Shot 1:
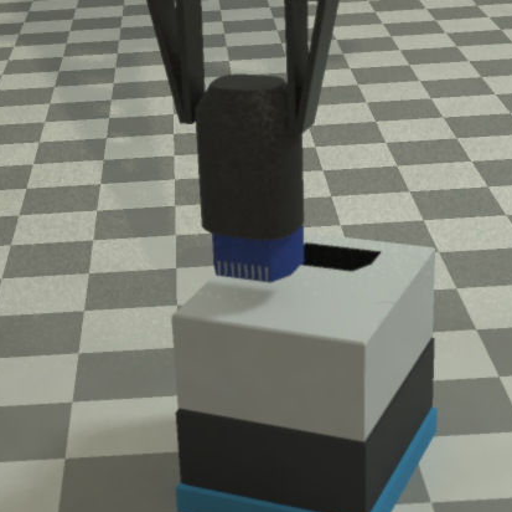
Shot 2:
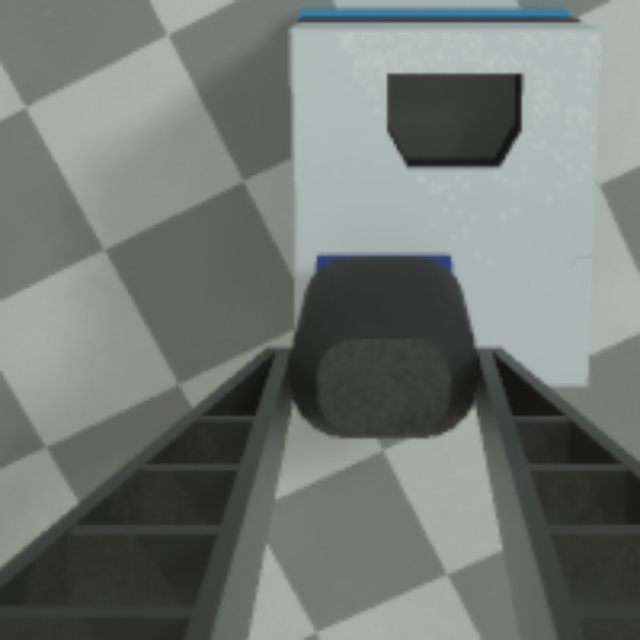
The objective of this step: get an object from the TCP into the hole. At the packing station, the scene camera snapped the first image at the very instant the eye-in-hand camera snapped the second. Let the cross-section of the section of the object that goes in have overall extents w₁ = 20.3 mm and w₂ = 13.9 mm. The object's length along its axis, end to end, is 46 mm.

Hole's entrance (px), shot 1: (334, 257)
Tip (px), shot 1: (254, 268)
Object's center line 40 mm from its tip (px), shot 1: (248, 106)
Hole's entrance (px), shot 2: (454, 121)
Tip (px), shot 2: (384, 296)
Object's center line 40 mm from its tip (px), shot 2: (384, 373)
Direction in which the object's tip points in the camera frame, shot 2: [0.00, -0.26, 0.97]
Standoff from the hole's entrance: 6.6 mm
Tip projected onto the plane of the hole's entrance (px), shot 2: (384, 287)
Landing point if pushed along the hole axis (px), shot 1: (255, 293)

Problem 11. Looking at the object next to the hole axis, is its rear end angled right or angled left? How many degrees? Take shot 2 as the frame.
0 deg

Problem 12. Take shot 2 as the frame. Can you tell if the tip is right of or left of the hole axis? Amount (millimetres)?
Left, 11.0 mm

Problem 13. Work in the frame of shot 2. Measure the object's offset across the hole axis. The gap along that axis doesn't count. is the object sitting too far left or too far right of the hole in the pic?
too far left

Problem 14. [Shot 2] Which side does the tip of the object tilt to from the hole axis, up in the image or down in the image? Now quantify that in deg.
0 deg

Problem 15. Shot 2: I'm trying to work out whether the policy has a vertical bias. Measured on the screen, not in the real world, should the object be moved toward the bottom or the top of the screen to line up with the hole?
Top

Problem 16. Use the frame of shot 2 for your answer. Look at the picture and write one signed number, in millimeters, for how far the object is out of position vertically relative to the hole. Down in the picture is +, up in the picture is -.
+26.5 mm
